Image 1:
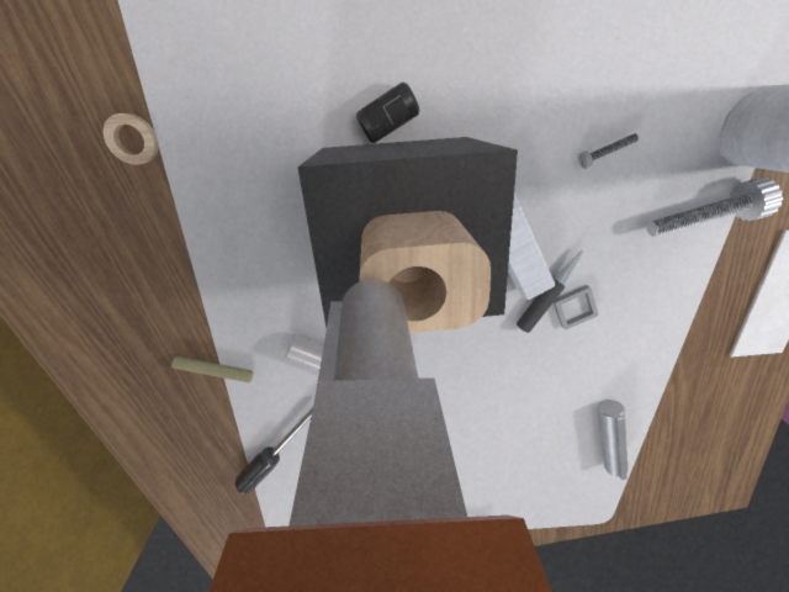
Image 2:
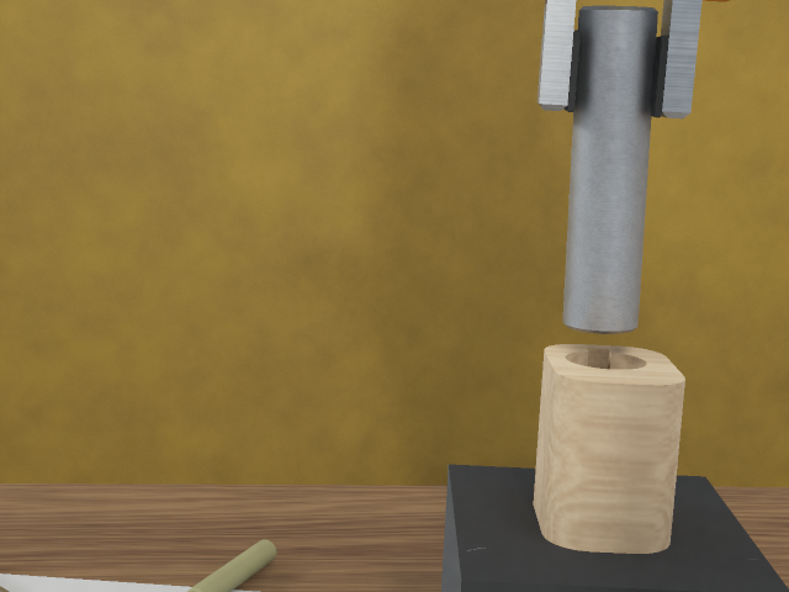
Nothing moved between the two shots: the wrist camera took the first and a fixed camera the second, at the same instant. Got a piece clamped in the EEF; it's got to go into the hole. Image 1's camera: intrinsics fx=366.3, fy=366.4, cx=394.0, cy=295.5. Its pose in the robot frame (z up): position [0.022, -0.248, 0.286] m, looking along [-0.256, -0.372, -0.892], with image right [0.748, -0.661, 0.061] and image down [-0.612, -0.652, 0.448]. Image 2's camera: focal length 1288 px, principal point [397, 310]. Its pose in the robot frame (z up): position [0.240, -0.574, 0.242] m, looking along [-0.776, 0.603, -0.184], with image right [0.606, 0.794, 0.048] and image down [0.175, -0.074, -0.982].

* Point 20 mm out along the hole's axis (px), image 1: [423, 321]
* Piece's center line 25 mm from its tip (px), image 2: [604, 243]
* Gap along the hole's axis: 6 mm
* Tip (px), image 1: [373, 306]

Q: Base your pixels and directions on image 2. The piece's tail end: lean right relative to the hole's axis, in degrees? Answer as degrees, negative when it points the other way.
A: -1

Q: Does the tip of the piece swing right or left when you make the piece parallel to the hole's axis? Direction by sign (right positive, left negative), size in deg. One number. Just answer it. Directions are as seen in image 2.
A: -1
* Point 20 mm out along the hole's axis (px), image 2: [611, 291]

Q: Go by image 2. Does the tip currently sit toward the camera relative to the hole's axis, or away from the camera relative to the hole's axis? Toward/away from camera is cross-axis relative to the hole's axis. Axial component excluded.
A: Away

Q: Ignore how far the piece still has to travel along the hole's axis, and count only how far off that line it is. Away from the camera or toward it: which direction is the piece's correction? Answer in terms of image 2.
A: Toward the camera.
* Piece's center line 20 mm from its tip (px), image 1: [374, 337]
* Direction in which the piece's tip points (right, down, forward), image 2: [-0.03, 0.98, 0.19]
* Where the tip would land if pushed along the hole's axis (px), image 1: [372, 297]

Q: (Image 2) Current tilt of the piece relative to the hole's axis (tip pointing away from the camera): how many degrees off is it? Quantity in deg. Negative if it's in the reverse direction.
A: 1
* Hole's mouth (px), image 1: [416, 294]
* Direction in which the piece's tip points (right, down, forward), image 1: [-0.07, -0.47, 0.88]
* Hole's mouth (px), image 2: [605, 360]
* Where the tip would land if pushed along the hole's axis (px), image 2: [598, 348]
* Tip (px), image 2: [600, 326]

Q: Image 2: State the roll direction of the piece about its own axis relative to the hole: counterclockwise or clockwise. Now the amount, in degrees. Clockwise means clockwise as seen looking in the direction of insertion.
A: Clockwise, 4 degrees
